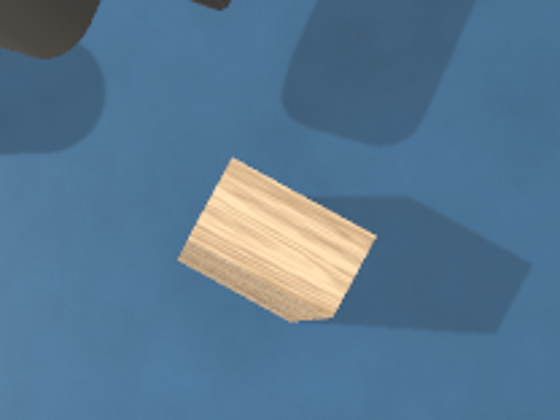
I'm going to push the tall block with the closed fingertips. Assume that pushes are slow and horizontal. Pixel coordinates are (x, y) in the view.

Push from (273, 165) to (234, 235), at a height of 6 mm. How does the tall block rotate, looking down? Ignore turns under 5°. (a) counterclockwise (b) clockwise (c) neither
a

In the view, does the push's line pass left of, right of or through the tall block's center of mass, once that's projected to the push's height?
Left of it

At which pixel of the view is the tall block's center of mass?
(264, 249)

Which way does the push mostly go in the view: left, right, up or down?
down
